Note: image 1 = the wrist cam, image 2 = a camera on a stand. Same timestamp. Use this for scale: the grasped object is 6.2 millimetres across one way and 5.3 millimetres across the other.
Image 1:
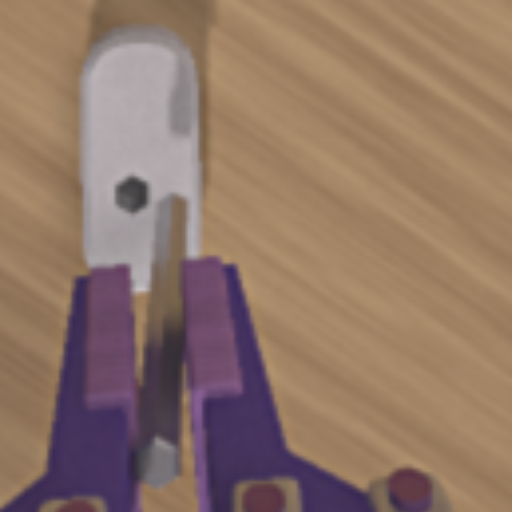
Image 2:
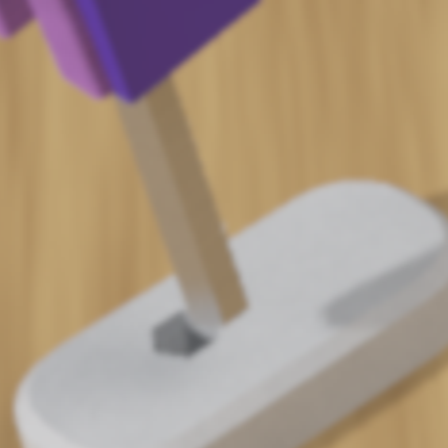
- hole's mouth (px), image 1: [132, 194]
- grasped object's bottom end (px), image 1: [173, 208]
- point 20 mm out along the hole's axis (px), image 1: [130, 240]
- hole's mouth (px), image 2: [185, 333]
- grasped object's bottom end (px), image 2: [219, 309]
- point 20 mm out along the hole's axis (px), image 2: [148, 169]
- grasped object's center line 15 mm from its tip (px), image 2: [177, 186]
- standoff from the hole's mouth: 7.3 mm
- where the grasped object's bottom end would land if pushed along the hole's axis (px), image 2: [232, 367]
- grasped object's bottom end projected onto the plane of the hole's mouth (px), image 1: [172, 192]
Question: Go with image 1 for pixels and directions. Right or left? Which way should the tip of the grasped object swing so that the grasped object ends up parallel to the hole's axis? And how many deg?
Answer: left, 3 degrees
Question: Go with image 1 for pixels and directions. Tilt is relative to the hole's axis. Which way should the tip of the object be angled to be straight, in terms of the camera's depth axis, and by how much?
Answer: Away from the camera, 4°
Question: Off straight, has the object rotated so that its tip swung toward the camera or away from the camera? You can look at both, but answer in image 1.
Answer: Toward the camera
